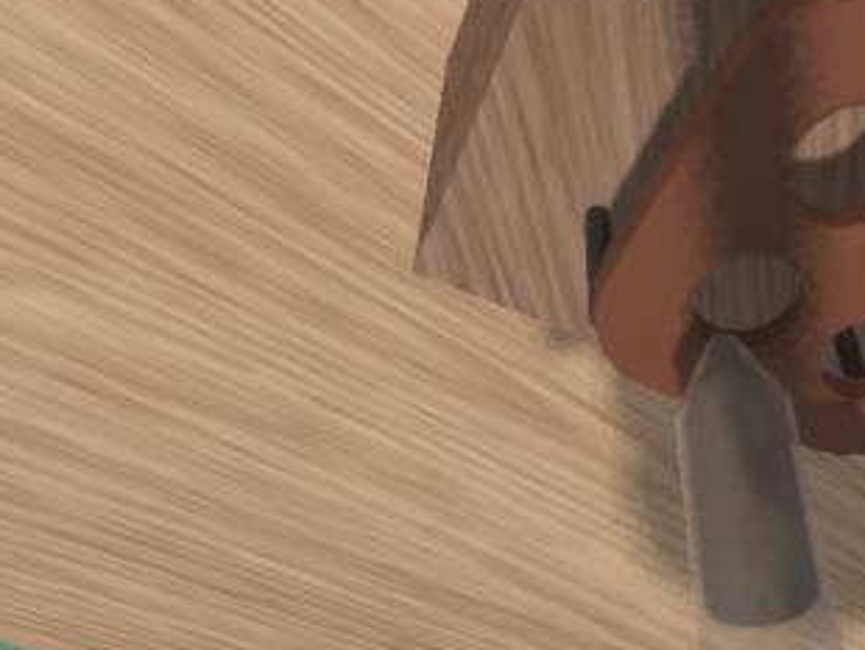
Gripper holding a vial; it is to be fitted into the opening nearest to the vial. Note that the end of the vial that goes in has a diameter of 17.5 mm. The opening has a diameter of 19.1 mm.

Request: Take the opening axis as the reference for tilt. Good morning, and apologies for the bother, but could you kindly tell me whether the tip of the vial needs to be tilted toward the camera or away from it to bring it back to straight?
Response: Away
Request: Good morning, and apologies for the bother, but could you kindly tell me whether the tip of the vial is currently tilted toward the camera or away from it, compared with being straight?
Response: Toward
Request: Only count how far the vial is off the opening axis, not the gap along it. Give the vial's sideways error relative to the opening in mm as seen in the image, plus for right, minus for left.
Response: -5.3 mm
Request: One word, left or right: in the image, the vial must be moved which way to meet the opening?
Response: right
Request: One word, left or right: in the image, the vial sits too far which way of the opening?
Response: left
